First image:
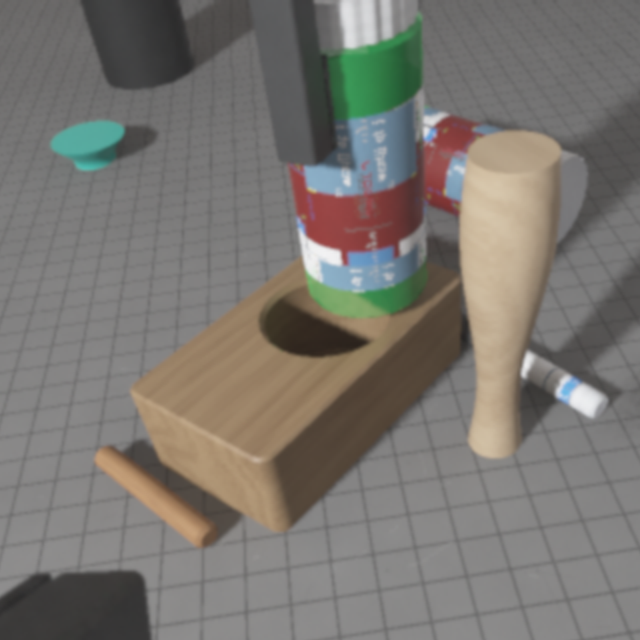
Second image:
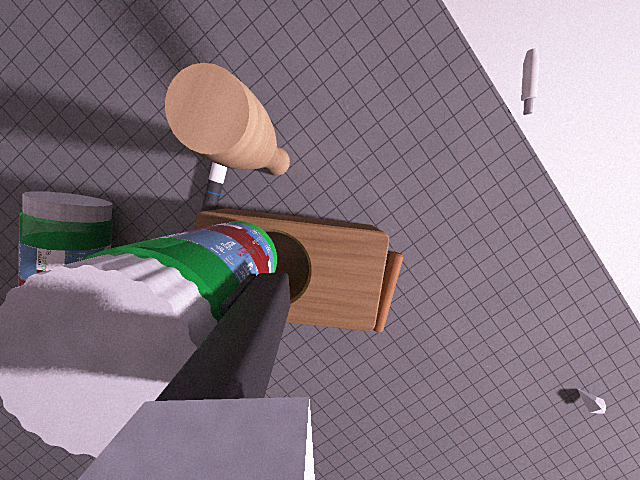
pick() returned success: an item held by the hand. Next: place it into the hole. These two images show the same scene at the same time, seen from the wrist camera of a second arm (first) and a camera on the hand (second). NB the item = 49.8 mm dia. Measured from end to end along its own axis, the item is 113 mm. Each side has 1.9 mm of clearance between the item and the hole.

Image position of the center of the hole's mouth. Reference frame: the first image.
[326, 313]
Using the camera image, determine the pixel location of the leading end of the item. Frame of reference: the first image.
[367, 283]
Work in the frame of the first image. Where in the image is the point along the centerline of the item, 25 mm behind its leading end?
[363, 231]
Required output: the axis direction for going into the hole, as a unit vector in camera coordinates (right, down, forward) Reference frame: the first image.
[0.08, 0.66, 0.75]
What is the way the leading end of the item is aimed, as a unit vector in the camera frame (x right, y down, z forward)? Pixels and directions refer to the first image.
[0.07, 0.62, 0.78]
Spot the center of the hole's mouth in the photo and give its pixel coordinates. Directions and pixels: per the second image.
[270, 269]
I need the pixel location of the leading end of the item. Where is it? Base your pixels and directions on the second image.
[240, 257]
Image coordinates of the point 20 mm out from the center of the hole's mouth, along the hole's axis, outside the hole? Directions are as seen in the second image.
[264, 279]
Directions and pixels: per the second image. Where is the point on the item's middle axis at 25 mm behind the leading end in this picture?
[227, 267]
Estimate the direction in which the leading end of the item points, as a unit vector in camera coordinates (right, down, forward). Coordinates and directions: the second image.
[-0.01, -0.15, 0.99]
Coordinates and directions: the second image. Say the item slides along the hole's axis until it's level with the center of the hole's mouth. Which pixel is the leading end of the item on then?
[242, 255]
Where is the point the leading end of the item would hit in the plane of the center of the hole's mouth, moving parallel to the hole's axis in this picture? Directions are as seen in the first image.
[369, 294]
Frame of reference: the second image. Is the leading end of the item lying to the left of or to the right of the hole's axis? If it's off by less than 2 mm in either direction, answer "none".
Left
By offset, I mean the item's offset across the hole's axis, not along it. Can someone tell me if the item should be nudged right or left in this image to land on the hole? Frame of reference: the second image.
It should be nudged right.
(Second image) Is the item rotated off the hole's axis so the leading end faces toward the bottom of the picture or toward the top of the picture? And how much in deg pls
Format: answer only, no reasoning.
1.6 deg down
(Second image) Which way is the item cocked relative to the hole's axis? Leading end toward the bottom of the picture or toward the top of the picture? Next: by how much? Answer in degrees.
1.6 deg down
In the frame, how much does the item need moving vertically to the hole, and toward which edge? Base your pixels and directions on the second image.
9.8 mm, toward the bottom edge
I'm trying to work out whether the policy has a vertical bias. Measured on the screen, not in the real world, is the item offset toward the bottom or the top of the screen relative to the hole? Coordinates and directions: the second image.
Top
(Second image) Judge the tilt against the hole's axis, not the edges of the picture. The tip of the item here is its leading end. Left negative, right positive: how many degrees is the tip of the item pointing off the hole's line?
-1.9°
